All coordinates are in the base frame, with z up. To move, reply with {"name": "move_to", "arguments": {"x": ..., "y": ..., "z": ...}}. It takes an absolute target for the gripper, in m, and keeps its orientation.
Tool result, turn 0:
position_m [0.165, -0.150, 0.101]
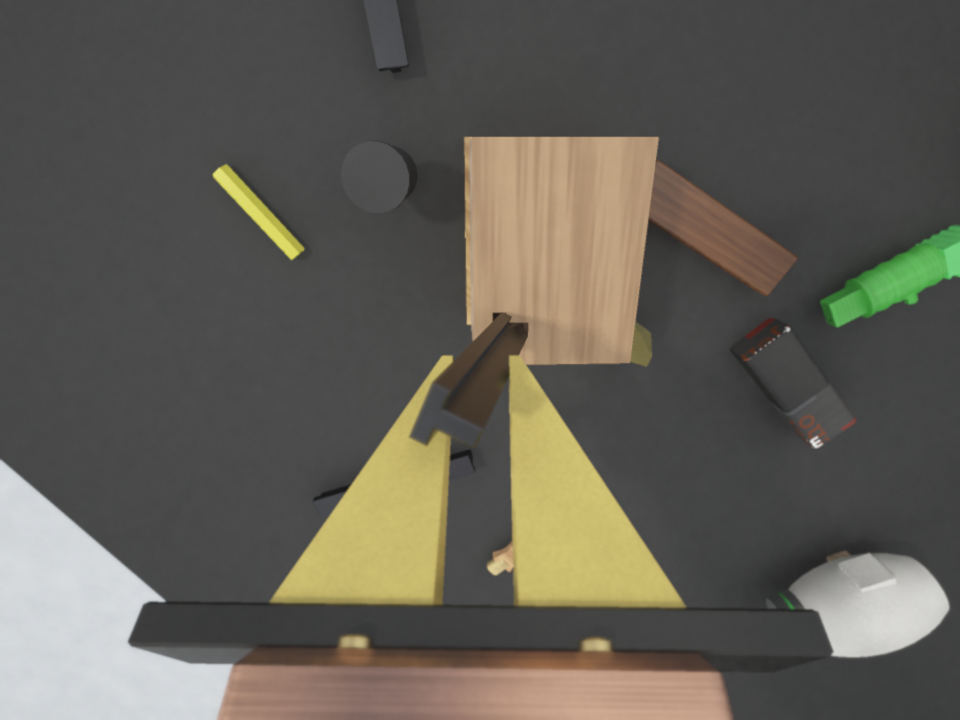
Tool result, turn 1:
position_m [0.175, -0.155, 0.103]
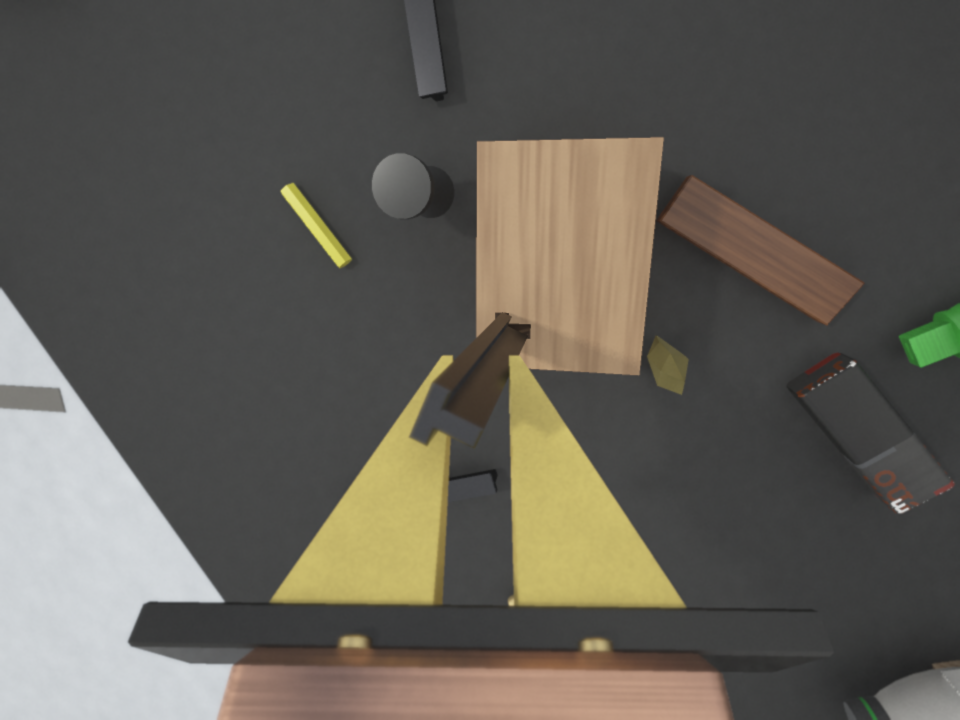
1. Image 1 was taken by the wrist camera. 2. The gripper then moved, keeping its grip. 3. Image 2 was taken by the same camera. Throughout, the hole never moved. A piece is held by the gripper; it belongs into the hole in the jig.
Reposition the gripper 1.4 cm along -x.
{"name": "move_to", "arguments": {"x": 0.161, "y": -0.155, "z": 0.103}}
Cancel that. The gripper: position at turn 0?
[0.165, -0.150, 0.101]
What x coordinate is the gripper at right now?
0.175 m
